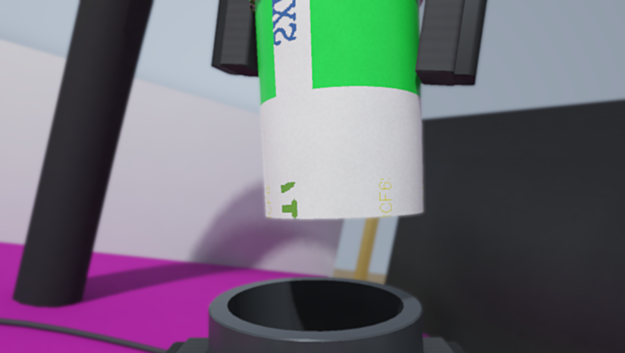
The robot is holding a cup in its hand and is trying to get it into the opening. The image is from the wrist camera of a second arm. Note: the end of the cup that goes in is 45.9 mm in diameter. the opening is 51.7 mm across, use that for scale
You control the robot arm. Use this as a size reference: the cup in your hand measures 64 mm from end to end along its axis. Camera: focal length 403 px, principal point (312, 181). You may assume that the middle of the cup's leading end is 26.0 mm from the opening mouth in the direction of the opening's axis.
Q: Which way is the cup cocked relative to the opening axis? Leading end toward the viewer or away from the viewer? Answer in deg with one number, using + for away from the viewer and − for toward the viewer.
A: -1

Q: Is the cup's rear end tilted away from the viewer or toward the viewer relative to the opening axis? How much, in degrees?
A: away, 1°

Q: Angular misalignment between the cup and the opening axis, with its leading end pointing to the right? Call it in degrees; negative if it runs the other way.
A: +2

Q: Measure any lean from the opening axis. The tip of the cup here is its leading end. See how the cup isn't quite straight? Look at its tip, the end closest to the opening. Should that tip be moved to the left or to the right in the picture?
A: Left

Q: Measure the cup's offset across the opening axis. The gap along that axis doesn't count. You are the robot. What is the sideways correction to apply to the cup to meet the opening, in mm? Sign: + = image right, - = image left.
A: -8.4 mm

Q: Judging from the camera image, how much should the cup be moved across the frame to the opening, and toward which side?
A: 8.4 mm toward the left
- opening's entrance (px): (315, 300)
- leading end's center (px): (343, 213)
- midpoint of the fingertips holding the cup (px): (331, 75)
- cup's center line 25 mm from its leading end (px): (340, 129)
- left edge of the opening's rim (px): (229, 299)
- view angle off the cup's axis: 87°
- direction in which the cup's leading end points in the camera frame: [0.03, 1.00, -0.03]
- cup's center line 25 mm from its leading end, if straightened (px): (343, 129)
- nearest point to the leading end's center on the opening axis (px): (315, 213)
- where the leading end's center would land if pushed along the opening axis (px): (343, 301)
